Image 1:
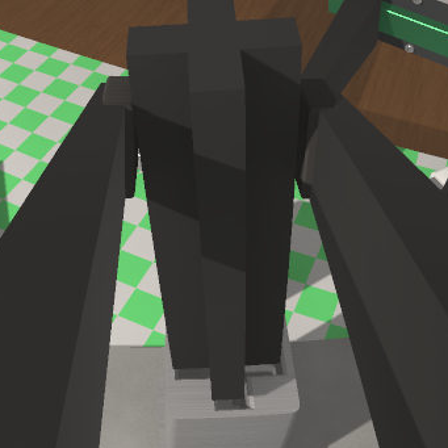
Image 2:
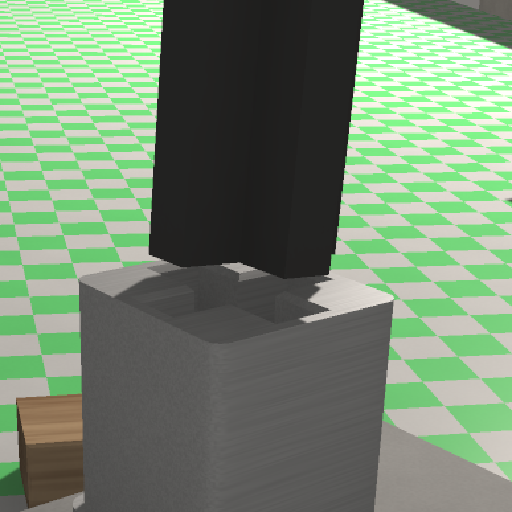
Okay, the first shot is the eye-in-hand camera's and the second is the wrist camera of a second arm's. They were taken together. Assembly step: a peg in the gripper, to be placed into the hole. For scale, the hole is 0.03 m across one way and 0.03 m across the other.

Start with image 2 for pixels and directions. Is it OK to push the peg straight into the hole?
No. Swing the peg's tail end 2.9 degrees left and 4.8 degrees closer to the camera, pivoting on its leading end. Move the peg 1.3 mm left and 1.0 mm closer to the camera. Then push it straight in.
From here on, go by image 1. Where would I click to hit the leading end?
[225, 353]
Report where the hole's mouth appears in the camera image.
[230, 362]
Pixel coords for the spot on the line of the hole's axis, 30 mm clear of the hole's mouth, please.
[239, 305]
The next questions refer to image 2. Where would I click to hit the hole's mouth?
[235, 288]
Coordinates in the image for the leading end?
[244, 254]
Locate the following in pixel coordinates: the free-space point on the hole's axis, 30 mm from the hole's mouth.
[241, 88]
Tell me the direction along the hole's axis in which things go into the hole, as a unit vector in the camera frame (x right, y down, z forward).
[-0.03, 0.89, 0.45]
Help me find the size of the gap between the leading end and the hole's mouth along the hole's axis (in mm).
5.1 mm
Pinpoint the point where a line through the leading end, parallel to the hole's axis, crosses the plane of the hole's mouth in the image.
[243, 286]
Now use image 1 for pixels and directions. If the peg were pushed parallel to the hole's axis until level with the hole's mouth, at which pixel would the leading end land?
[224, 362]
